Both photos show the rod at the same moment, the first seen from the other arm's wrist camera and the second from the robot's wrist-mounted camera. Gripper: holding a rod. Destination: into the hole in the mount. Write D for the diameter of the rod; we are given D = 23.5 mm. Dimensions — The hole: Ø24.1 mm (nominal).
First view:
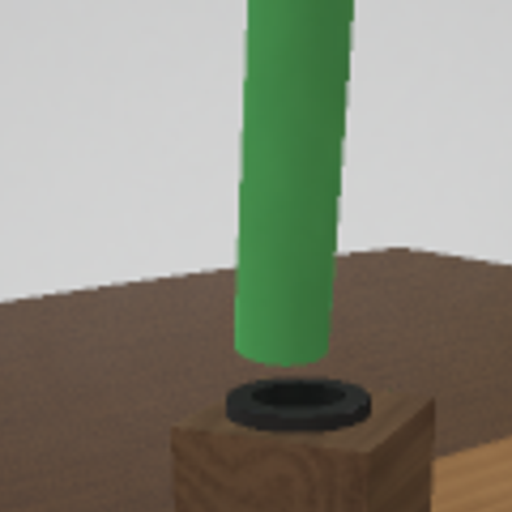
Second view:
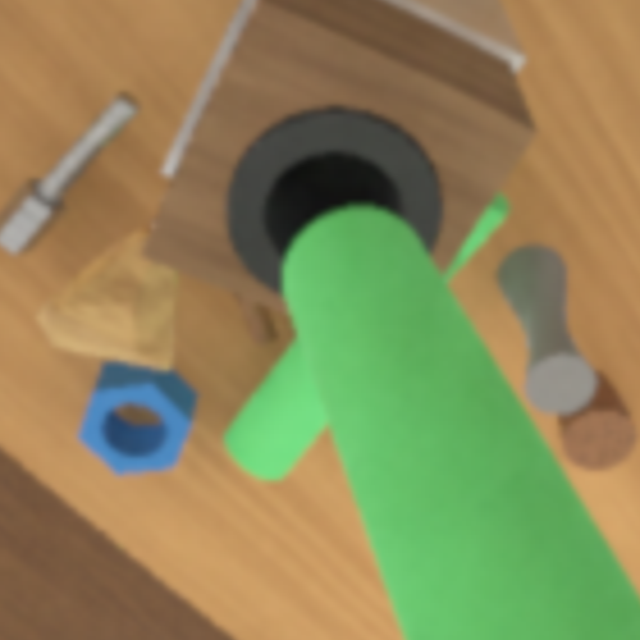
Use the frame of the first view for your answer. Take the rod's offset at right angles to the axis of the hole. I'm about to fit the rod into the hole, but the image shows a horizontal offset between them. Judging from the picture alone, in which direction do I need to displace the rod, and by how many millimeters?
Right, 4 mm.
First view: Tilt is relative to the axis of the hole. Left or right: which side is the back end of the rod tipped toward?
Right
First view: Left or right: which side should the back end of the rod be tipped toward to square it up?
Left
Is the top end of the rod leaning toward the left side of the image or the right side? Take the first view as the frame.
Right side
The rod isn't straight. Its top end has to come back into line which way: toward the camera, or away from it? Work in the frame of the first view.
away
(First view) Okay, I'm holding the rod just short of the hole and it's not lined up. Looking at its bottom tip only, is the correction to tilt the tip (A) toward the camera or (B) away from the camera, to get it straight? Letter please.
A
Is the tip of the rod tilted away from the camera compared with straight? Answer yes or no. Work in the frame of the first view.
yes
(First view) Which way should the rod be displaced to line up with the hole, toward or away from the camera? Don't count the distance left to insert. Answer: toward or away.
away
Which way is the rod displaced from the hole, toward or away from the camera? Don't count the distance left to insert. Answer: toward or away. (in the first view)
toward
